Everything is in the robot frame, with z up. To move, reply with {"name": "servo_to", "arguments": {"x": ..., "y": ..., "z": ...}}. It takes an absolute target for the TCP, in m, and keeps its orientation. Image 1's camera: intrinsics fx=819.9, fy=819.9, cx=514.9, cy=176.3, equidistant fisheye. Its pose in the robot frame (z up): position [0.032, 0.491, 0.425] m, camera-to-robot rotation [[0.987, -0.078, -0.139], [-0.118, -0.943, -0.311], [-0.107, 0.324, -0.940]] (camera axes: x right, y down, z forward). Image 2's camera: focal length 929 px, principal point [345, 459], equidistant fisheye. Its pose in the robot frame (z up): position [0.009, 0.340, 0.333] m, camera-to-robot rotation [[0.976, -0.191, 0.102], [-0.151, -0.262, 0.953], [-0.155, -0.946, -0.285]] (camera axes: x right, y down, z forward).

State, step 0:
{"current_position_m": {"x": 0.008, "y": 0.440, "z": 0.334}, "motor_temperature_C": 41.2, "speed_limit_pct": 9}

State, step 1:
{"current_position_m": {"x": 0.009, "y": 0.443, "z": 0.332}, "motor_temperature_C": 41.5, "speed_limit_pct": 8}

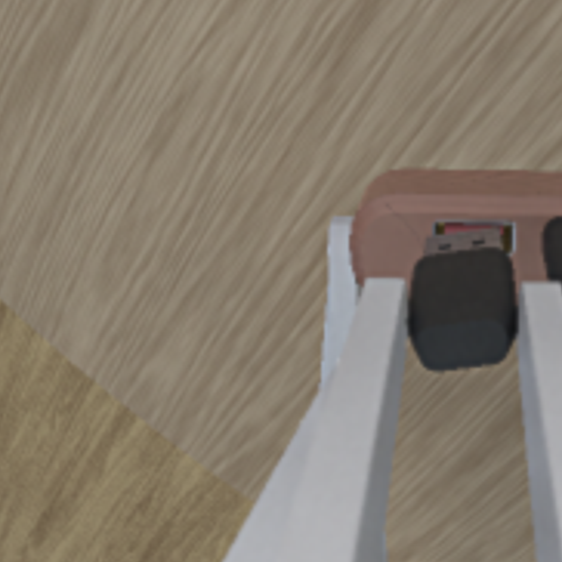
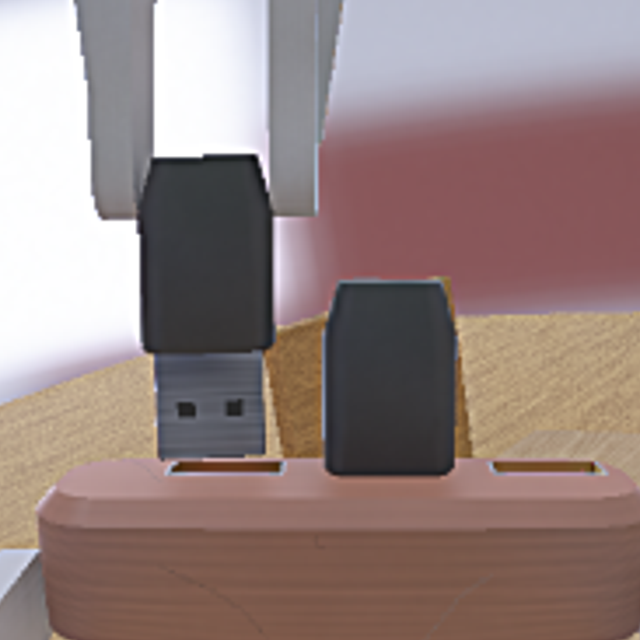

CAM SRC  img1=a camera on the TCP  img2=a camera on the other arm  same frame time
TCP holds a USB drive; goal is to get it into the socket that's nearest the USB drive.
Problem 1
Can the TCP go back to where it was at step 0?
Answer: {"name": "servo_to", "arguments": {"x": 0.008, "y": 0.440, "z": 0.334}}
